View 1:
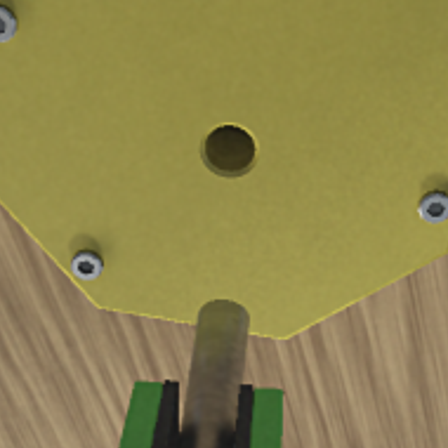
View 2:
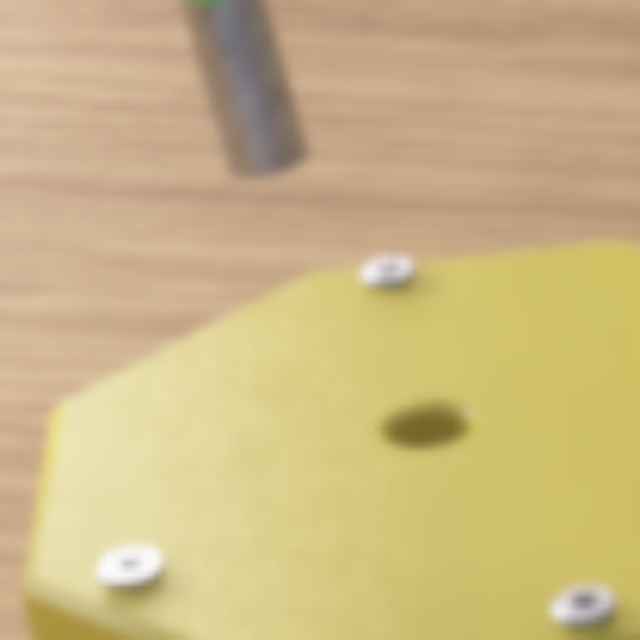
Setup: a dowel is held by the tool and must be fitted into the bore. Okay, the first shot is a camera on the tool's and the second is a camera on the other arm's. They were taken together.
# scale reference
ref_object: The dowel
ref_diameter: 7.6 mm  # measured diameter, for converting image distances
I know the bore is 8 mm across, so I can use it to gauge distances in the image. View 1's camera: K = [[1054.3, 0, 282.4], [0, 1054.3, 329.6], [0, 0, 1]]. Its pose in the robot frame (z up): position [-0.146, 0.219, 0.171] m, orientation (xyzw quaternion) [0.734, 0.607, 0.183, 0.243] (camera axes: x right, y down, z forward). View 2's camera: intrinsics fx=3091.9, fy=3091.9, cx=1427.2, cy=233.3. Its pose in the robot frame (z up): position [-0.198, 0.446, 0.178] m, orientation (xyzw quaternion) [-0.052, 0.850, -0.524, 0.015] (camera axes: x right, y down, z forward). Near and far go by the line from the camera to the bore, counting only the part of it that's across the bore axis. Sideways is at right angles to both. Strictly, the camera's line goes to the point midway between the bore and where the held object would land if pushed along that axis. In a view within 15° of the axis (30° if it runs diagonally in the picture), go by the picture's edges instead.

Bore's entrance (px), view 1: (229, 150)
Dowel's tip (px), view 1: (223, 318)
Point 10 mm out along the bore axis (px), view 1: (225, 180)
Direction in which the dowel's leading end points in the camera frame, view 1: [0.05, -0.71, 0.70]
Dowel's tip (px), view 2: (270, 164)
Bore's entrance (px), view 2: (429, 424)
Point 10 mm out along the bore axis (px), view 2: (417, 335)
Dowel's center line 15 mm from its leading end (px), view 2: (227, 16)
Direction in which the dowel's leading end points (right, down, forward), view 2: [0.13, 0.92, 0.38]
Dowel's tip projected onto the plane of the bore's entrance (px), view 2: (307, 403)
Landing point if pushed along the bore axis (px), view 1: (235, 226)

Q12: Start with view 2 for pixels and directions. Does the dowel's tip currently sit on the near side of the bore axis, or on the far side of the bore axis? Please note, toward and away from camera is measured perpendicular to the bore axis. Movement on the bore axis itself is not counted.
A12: Far side

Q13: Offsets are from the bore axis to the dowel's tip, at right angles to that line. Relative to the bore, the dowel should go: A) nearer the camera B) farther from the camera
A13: A

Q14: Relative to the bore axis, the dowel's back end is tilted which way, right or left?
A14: Left

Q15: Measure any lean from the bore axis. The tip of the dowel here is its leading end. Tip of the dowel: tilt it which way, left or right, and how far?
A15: 7° to the left

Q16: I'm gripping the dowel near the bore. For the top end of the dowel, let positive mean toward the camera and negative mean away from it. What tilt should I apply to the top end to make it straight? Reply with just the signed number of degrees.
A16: 7

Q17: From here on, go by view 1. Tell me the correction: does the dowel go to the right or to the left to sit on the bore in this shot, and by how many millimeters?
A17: To the left, 3 millimeters

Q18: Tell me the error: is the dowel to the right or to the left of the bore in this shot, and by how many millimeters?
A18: To the right, 3 millimeters
